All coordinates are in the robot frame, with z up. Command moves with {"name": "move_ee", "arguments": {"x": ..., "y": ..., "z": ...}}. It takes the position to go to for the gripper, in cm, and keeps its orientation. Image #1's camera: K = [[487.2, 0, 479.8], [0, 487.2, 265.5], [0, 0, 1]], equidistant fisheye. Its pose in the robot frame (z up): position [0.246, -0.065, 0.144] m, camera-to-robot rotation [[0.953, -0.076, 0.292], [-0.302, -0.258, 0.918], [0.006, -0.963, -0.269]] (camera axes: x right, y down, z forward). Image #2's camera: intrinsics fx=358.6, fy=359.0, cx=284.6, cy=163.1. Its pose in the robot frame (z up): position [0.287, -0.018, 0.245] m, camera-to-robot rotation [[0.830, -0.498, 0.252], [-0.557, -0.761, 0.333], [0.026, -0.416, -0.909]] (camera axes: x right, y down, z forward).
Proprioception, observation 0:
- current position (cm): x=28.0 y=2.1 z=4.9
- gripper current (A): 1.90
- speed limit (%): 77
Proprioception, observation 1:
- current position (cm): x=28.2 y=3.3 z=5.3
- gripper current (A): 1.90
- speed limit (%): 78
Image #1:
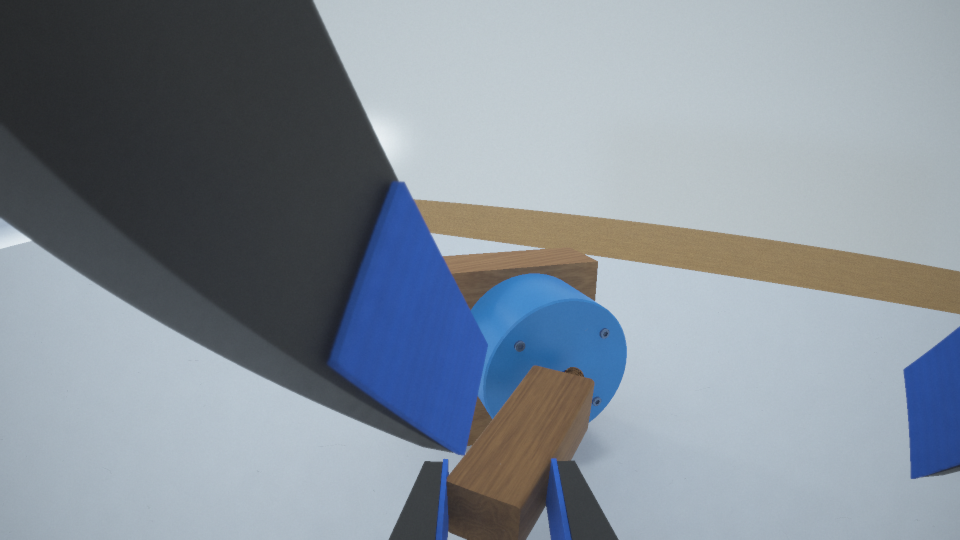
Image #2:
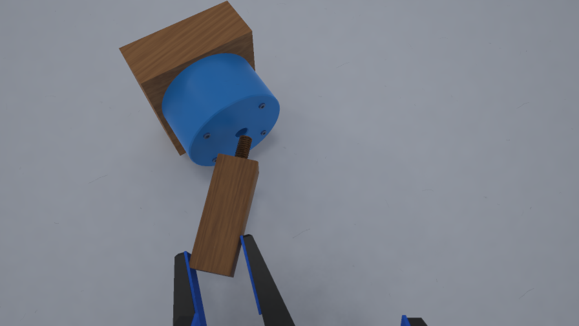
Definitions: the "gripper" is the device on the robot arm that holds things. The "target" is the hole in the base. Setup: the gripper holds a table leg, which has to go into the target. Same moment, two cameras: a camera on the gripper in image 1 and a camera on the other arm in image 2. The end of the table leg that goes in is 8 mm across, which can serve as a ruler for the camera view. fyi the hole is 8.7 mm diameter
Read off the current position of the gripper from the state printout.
x=28.2 y=3.3 z=5.3
